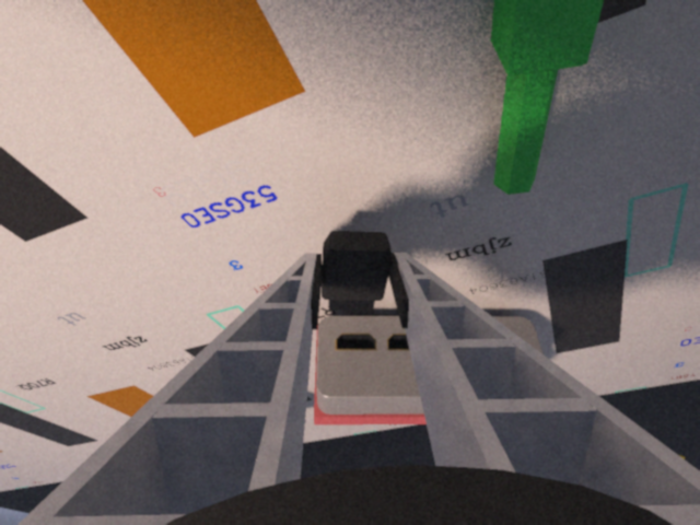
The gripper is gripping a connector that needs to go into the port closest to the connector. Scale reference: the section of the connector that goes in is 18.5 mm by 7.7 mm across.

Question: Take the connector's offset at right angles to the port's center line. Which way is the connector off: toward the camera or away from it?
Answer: Toward the camera, 1.9 mm.

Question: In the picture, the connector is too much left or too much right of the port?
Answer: Too much left

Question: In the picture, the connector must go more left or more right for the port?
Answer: More right

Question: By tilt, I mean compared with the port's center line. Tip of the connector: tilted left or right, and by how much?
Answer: Left by 2°

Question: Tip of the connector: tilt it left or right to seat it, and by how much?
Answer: Right by 2°

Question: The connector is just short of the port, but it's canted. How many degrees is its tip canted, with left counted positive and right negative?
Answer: +2°
